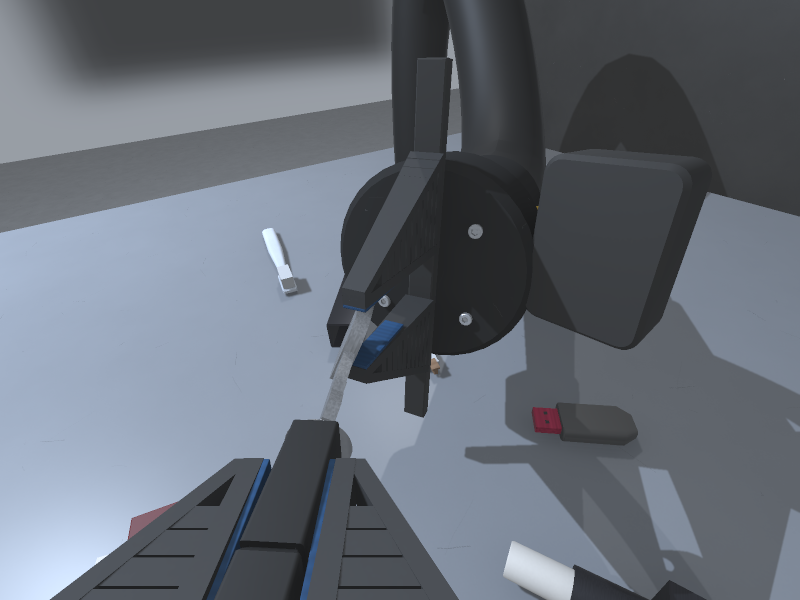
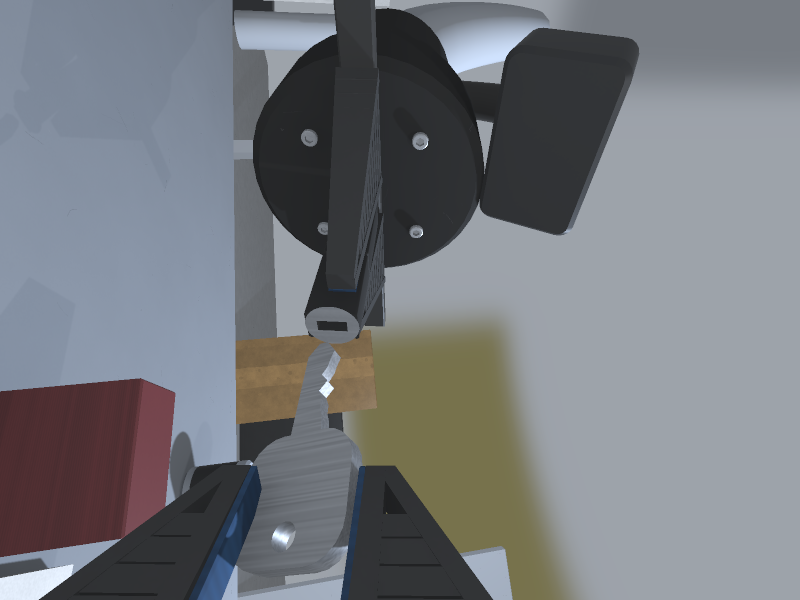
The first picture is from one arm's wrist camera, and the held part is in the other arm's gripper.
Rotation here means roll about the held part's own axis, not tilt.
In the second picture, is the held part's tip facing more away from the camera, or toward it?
Away
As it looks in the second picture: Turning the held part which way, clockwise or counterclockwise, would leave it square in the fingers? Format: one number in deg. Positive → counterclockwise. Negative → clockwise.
-21.9
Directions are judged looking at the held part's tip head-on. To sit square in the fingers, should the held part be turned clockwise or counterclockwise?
Counterclockwise
